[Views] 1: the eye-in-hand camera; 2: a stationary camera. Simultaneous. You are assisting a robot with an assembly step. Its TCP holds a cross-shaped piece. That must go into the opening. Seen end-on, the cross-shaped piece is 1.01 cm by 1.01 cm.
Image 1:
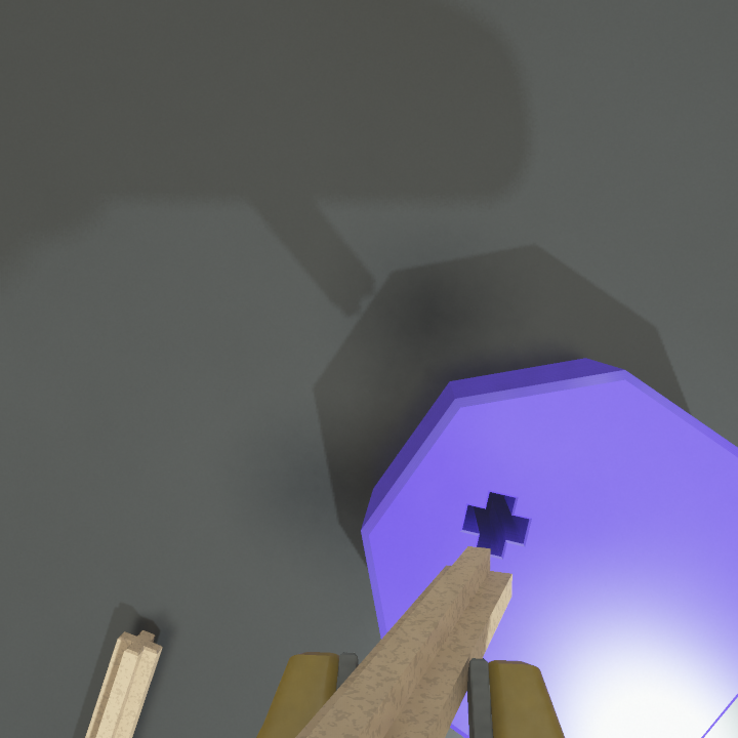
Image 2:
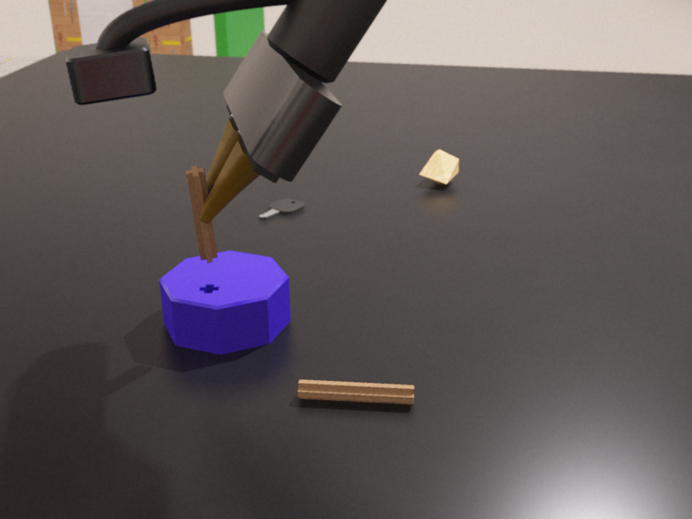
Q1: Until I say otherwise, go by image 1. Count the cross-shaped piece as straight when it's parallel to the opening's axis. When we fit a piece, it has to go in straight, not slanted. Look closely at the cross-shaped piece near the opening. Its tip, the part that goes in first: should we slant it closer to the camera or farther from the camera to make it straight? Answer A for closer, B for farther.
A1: A
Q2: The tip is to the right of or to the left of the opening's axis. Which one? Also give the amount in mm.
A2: 4.9 mm left
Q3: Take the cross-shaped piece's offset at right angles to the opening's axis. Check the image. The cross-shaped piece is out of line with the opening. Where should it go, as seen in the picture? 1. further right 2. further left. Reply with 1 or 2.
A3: 1
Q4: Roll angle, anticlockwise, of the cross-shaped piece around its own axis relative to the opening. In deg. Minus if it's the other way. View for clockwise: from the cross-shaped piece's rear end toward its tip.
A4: 11.6
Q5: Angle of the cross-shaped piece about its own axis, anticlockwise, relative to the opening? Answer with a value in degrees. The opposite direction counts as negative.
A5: 11.6
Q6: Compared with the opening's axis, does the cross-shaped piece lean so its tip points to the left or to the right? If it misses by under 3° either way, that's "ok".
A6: right
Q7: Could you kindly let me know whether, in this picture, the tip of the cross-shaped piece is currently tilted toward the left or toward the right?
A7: The tip is tilted toward the right.
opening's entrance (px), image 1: (495, 525)
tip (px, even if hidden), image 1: (479, 579)
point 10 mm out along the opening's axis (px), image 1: (501, 543)
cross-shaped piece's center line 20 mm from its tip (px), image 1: (447, 627)
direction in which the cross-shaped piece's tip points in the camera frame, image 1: [0.35, -0.01, 0.94]
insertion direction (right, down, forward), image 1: [0.08, -0.09, 0.99]
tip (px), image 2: (209, 257)
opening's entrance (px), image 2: (208, 288)
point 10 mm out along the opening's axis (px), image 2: (207, 273)
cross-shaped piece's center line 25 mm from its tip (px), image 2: (203, 224)
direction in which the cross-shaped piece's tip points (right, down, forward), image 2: [0.02, 0.75, 0.66]
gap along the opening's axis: 22.7 mm
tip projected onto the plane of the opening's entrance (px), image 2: (211, 291)
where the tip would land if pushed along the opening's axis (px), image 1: (469, 531)
